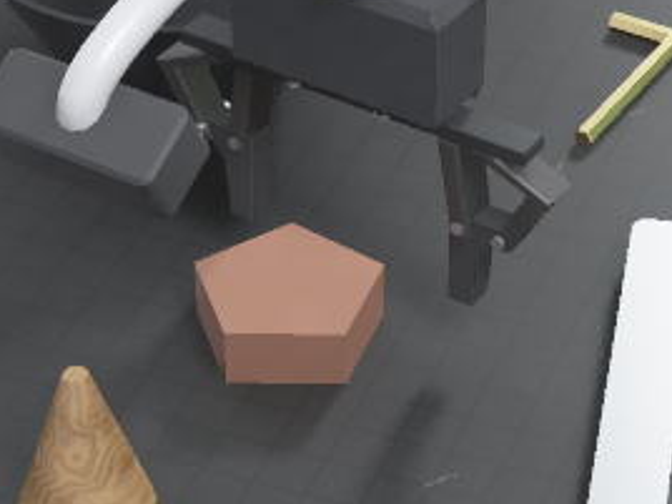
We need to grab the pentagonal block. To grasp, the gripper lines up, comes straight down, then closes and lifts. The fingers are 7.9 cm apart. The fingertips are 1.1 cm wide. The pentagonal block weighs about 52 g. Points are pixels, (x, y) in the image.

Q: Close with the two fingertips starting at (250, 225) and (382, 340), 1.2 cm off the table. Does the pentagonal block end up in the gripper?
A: Yes.
